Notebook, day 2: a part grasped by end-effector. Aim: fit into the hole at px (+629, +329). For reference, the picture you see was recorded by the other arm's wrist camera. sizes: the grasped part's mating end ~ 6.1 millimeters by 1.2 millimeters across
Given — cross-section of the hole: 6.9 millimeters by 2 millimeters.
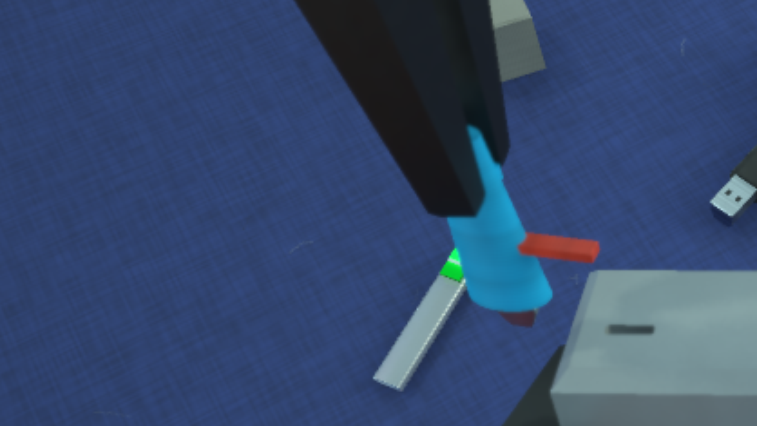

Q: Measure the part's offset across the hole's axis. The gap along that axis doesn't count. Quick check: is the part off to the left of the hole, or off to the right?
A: It's off to the left.
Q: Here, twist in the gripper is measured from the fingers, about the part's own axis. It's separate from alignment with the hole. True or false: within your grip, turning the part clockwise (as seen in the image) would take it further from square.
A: True
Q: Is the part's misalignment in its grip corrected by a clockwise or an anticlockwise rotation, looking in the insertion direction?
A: Anticlockwise
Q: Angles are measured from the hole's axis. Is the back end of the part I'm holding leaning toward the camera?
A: Yes.
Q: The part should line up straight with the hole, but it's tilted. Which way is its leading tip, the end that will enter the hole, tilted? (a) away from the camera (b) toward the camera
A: a
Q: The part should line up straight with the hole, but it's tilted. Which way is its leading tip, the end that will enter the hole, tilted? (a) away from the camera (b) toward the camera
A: a
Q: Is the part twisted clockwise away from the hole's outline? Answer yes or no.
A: Yes
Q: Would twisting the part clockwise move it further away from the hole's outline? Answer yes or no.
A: Yes
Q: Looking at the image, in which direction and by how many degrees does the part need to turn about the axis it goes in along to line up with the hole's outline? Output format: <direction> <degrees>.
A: counterclockwise 10
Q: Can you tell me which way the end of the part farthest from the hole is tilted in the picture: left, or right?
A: Left
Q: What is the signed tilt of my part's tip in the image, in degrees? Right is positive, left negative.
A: 2°
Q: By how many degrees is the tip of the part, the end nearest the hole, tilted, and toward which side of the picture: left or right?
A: 2° to the right
